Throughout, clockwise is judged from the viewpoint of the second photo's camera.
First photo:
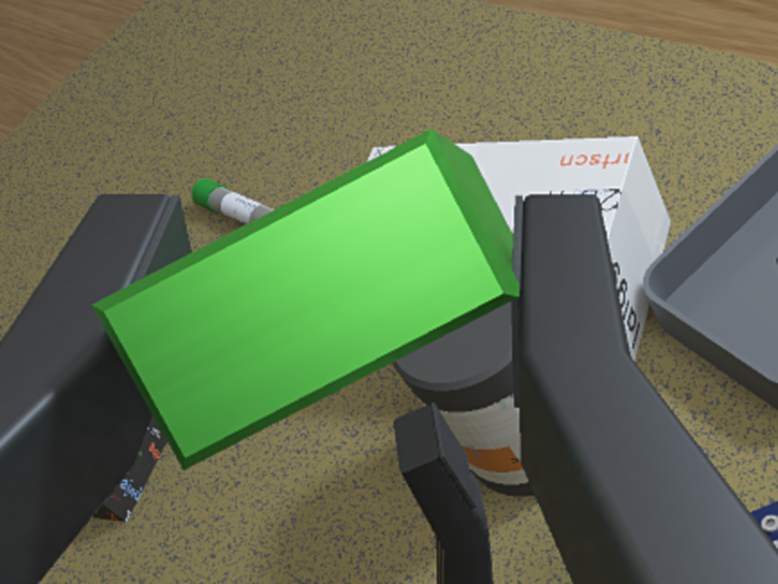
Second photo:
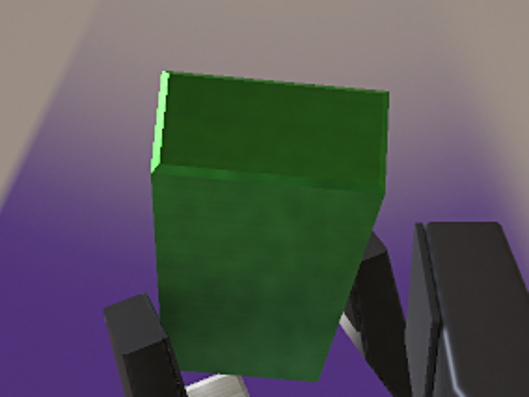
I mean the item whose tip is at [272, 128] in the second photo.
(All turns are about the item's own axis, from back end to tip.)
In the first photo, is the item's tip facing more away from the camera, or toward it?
Away

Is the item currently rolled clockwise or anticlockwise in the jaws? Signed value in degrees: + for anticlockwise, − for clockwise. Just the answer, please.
-27.3
